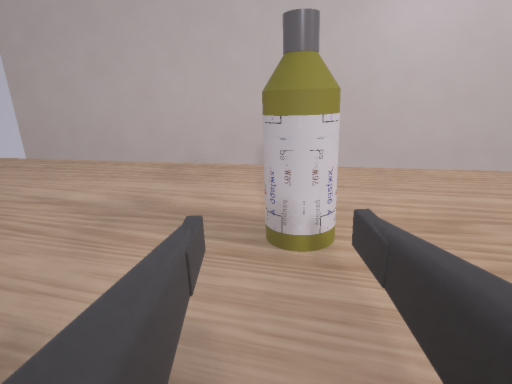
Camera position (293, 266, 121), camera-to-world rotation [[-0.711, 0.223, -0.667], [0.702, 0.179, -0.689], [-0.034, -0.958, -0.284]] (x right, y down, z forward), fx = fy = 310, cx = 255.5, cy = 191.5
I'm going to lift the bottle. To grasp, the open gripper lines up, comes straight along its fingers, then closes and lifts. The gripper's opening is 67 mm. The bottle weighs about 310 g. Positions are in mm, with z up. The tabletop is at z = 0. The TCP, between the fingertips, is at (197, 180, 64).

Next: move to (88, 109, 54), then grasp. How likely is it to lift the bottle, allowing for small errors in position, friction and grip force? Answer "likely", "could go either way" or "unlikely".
likely

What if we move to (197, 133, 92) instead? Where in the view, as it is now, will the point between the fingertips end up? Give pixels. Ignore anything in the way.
(211, 160)

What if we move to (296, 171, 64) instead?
(0, 338)

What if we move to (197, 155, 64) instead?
(240, 217)

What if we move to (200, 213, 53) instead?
(337, 284)

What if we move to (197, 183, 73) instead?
(282, 214)

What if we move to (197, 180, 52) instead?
(278, 254)

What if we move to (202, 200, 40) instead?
(308, 301)

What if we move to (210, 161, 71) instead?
(229, 215)
